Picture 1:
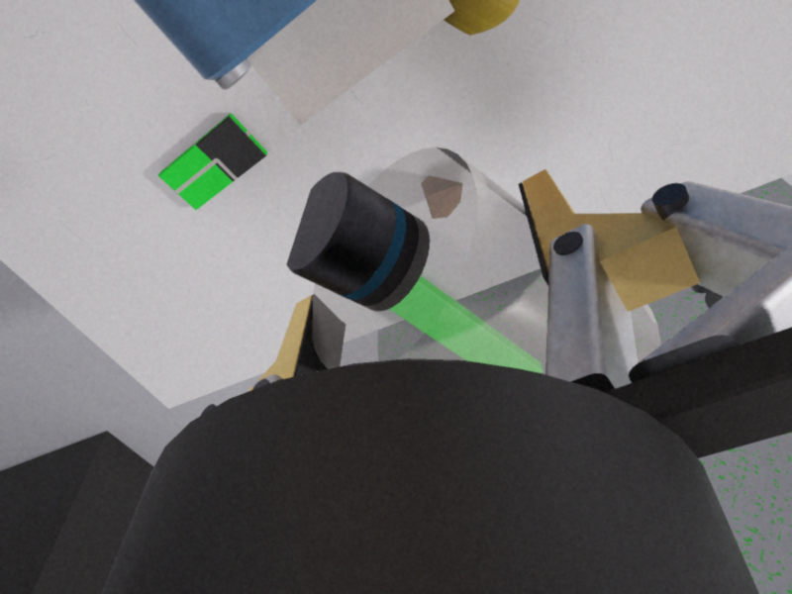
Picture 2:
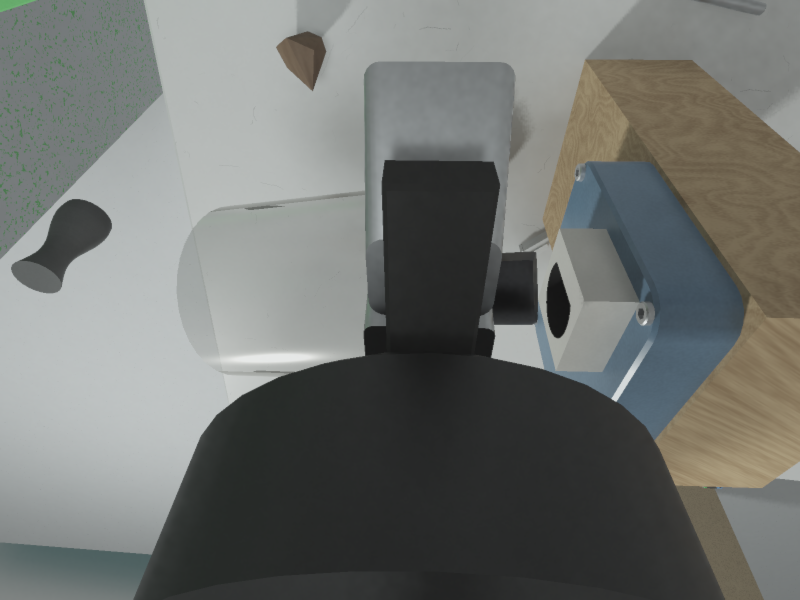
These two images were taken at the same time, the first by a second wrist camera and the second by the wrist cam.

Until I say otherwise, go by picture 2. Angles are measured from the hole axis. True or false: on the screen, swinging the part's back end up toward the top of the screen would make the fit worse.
False

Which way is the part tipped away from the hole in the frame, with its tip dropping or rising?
rising

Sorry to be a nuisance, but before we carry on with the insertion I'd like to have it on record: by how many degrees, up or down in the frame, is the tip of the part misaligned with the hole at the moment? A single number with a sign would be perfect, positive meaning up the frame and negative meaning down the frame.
+3°

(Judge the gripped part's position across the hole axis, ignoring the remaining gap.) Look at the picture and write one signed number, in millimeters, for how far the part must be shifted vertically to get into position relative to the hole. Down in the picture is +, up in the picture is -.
+5.0 mm

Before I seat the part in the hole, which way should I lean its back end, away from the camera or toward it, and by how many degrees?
Toward the camera, by 18 degrees.

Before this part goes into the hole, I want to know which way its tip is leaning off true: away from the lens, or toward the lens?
Toward the lens

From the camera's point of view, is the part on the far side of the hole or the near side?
The near side

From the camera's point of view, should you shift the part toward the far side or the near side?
The far side

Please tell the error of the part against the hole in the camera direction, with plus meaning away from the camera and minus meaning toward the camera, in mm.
-29.4 mm
